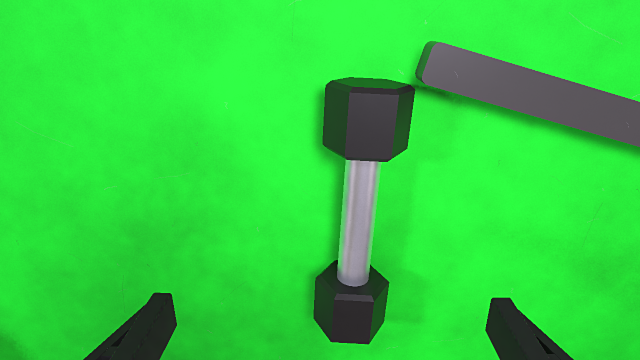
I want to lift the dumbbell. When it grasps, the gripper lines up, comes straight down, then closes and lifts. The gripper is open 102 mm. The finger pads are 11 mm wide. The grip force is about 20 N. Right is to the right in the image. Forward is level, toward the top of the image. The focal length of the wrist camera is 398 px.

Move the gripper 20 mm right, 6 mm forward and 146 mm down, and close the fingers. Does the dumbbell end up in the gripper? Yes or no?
No
